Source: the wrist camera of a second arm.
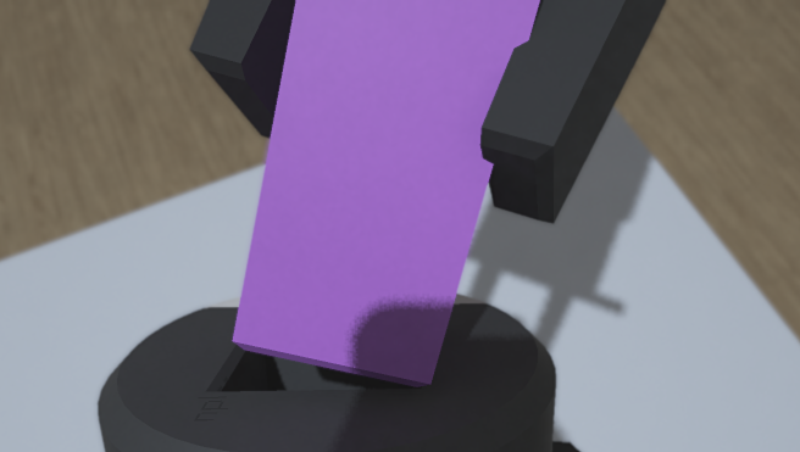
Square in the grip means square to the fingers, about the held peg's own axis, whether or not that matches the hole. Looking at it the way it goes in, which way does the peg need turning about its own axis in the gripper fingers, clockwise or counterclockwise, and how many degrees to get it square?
24.5° clockwise
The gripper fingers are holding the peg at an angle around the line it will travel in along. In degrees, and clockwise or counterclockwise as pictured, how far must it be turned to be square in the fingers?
24.5 degrees, clockwise
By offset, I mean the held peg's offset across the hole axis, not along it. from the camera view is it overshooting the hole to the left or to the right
to the right
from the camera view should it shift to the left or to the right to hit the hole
to the left
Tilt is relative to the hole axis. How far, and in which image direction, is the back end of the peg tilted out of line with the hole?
15.2° to the right
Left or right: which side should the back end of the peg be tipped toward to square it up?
Left
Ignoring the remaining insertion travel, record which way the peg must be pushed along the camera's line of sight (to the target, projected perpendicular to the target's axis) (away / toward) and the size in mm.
Away, 4.3 mm
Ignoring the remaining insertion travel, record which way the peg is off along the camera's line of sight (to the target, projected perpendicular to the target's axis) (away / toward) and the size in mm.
Toward, 4.3 mm
